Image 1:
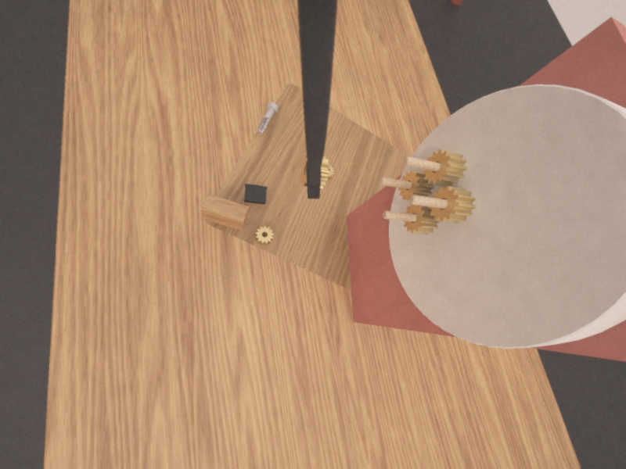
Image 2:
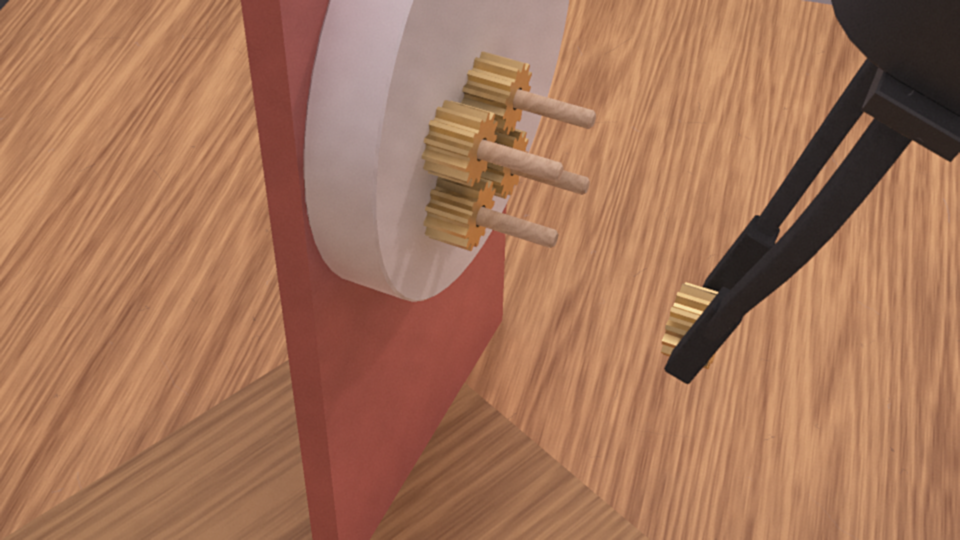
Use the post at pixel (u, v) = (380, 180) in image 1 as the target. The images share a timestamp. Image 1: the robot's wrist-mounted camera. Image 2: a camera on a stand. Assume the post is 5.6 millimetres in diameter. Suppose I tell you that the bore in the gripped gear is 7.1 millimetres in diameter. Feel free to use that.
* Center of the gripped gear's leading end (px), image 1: (323, 173)
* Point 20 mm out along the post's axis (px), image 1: (355, 176)
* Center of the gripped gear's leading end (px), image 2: (673, 318)
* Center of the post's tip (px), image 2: (555, 239)
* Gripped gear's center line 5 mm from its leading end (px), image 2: (690, 323)
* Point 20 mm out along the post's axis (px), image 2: (620, 260)
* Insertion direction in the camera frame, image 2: [-0.91, -0.30, 0.28]
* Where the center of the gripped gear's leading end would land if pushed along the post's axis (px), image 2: (547, 277)
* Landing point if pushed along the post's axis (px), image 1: (371, 181)
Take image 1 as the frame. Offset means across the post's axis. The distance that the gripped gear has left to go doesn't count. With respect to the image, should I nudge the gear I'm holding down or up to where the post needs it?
up
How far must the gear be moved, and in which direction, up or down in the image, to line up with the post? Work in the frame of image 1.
1.3 mm up
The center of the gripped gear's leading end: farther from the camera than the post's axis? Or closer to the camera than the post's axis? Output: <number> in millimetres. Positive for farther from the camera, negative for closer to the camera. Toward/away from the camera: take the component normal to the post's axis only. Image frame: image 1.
+11.8
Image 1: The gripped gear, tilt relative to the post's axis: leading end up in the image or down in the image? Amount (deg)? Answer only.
0°
